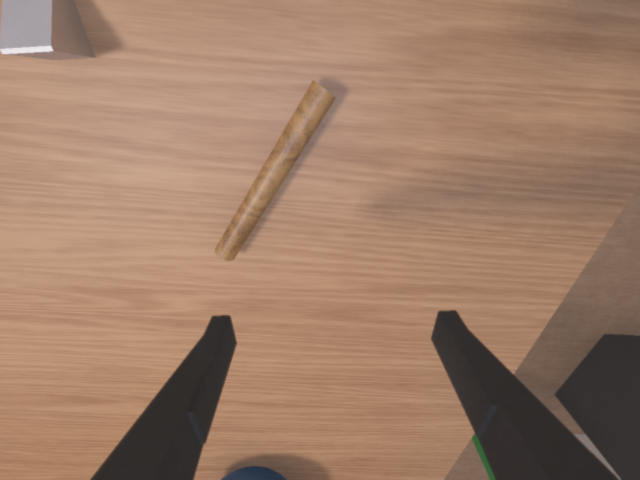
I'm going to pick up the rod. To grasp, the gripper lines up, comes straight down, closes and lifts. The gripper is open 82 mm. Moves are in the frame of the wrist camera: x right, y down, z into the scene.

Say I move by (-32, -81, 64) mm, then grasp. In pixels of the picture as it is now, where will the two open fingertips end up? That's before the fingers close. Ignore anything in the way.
(217, 171) and (343, 169)

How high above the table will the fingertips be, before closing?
11 mm

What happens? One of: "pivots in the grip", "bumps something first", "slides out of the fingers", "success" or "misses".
slides out of the fingers

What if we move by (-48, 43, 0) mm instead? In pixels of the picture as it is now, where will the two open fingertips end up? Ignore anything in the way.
(116, 433) and (316, 428)

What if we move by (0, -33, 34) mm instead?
(254, 247) and (406, 244)

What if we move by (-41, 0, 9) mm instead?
(147, 322) and (332, 318)

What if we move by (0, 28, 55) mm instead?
(262, 346) and (396, 343)
